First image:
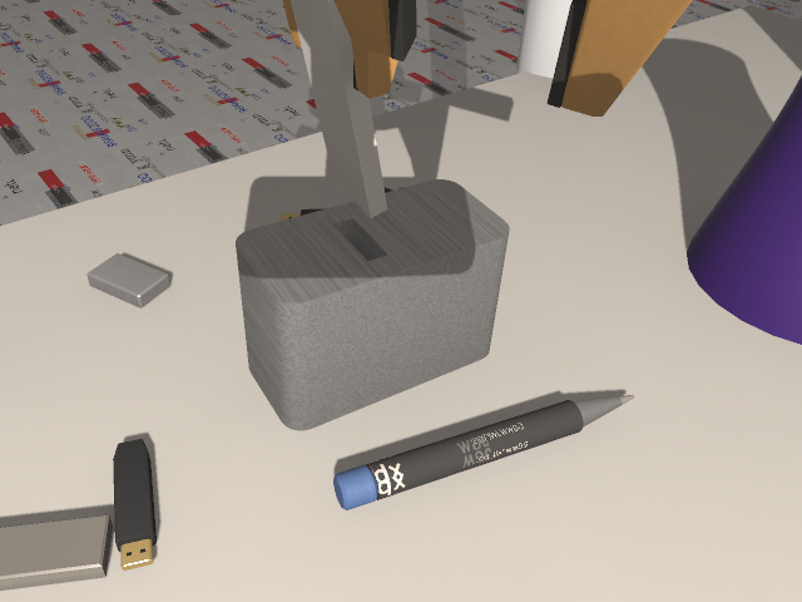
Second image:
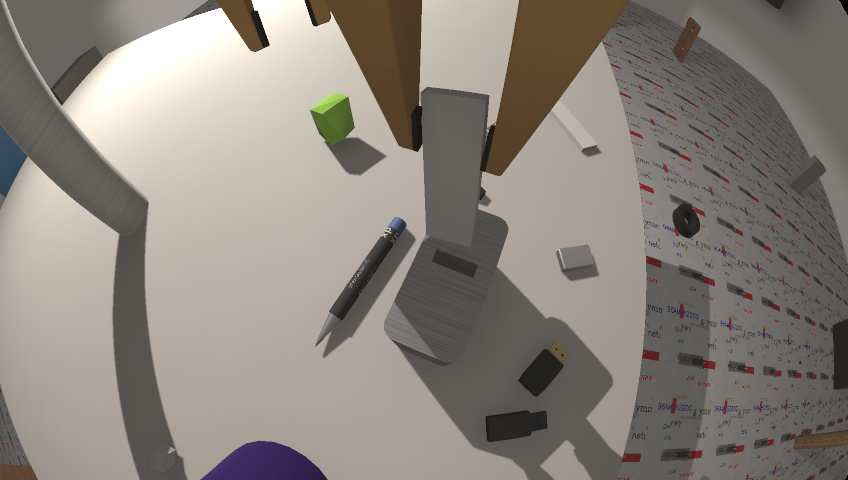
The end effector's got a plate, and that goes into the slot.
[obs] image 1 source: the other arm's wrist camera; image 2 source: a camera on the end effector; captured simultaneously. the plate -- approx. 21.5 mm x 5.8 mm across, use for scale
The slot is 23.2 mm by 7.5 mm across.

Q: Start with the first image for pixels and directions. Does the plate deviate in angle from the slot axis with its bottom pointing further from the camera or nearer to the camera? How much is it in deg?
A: 14.2° further
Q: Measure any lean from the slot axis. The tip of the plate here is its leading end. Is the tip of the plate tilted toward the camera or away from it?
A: away
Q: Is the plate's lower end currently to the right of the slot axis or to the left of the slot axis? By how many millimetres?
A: 0.2 mm left
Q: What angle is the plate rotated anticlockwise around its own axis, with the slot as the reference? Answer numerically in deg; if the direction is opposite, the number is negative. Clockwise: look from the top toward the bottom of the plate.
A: 1.7
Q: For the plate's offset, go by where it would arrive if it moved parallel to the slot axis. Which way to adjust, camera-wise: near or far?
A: Far.
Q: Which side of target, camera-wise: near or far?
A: Near.
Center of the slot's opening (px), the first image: [359, 239]
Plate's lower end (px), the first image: [359, 193]
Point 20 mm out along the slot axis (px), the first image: [360, 184]
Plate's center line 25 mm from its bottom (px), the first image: [346, 127]
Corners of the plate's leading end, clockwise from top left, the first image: [333, 178], [349, 169], [387, 209], [370, 219]
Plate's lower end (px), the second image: [450, 237]
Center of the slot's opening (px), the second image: [454, 263]
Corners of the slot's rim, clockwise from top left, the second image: [436, 249], [478, 265], [473, 278], [431, 261]
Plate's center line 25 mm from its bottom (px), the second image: [452, 195]
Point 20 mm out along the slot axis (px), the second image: [458, 247]
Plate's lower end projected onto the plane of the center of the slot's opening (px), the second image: [447, 254]
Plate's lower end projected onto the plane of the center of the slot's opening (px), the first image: [359, 250]
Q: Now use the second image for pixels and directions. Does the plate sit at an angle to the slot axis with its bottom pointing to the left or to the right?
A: Right
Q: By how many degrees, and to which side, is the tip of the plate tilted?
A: 4.7° to the right
